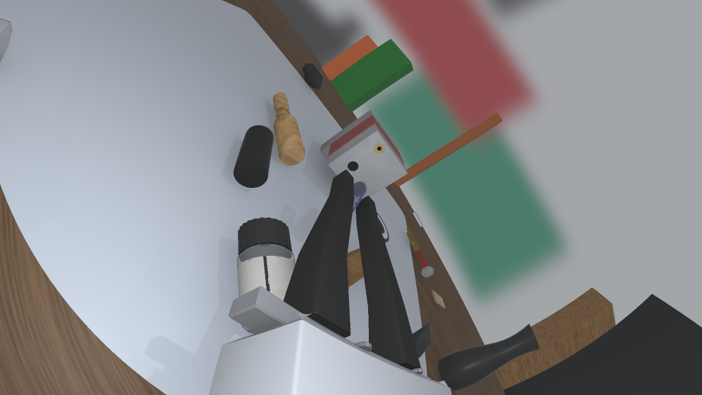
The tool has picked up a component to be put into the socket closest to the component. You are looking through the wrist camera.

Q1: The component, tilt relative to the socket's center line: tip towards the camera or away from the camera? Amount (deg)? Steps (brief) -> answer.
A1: Tip at (360, 186)
20 mm back along its center line: (354, 195)
If it were straight, that would be at (362, 201)
The difference has a component of 5.9 px towards the camera
At about 1.23 px/mm, that's 5.9 / 1.23 = 4.8 mm
Its rear end leans asin(4.8 / 20) = 14° that way, so its tip points away from the camera
=> Away, 14°
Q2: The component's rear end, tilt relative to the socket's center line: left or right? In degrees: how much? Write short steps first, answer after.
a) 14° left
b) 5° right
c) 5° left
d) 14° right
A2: Tip at (360, 186)
20 mm back along its center line: (354, 195)
If it were straight, that would be at (362, 201)
The difference has a component of 7.2 px left
At about 1.47 px/mm, that's 7.2 / 1.47 = 4.9 mm
Its rear end leans asin(4.9 / 20) = 14° that way, so its tip points right
=> a
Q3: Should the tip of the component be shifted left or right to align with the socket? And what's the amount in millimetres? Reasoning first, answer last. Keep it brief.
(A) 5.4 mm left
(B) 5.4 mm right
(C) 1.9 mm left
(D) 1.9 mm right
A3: Tip at (360, 186), socket at (353, 166)
Gap along the axis ≈ 34.5 mm
Pushed straight in, it lands at (359, 166)
Its miss has a component of 6.2 px right
Scale that way ≈ 1.15 px/mm
Offset = 6.2 / 1.15 = 5.4 mm
=> A
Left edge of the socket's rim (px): (347, 166)
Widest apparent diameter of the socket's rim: 11 px
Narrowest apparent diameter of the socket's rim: 10 px
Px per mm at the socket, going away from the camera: 1.0
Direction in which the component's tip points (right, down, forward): [0.25, -0.32, 0.91]
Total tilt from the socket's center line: 20°
